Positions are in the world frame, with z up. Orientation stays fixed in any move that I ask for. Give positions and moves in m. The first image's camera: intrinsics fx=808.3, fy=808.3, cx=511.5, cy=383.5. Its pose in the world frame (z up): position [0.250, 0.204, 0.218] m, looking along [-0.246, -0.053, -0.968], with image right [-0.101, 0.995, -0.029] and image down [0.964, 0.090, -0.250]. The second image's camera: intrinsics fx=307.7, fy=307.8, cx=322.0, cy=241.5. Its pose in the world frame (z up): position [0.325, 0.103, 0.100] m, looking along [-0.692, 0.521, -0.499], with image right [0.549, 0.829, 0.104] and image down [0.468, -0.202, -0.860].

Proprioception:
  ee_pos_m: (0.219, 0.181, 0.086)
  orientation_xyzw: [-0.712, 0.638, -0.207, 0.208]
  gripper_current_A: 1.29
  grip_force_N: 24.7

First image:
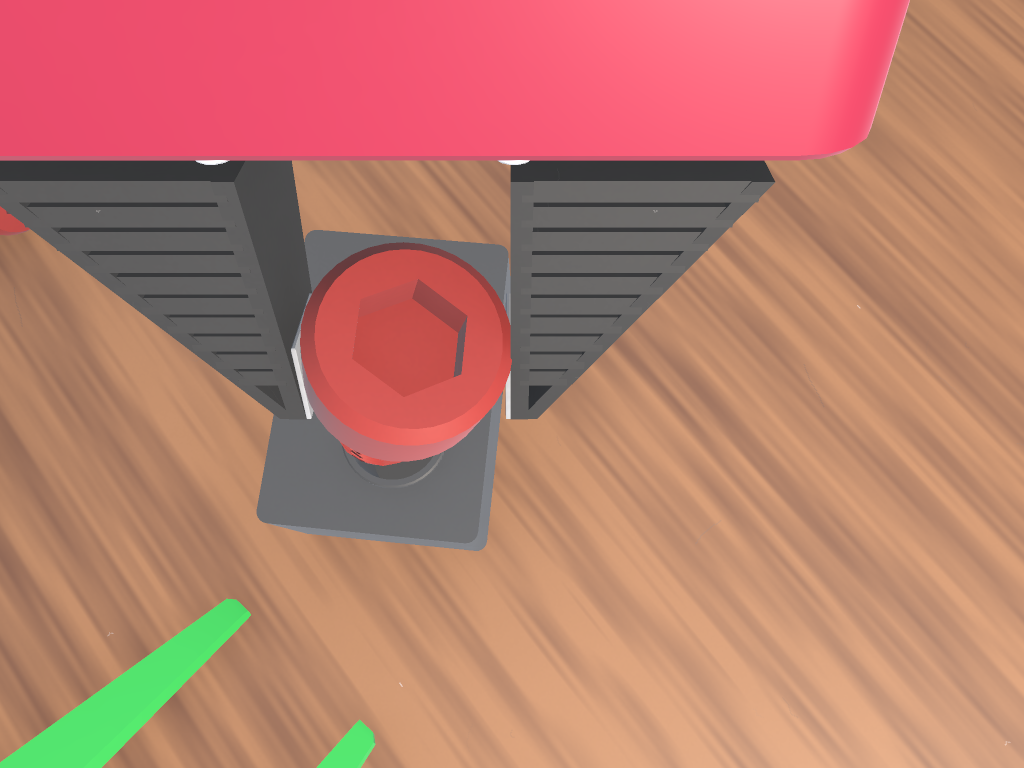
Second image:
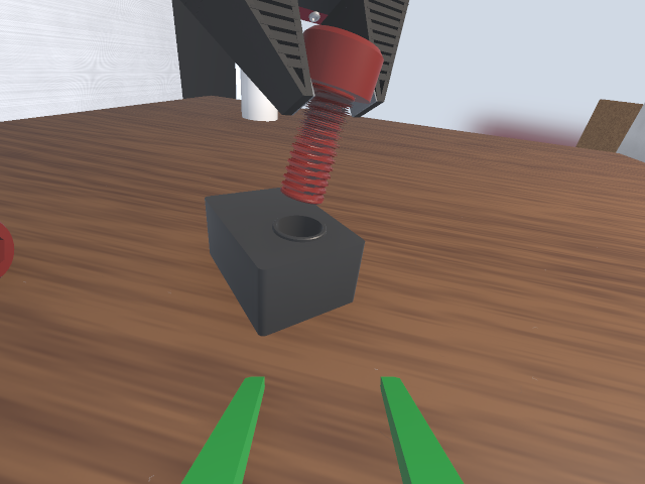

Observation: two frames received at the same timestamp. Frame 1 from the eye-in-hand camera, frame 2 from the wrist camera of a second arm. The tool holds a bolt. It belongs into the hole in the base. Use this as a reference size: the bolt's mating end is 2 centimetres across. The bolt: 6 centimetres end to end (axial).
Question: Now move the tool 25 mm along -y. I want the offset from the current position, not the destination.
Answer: (0.000, -0.025, 0.000)

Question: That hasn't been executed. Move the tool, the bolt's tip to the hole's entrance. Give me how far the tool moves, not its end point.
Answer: (0.000, 0.000, -0.014)

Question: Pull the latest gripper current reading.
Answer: 1.29 A
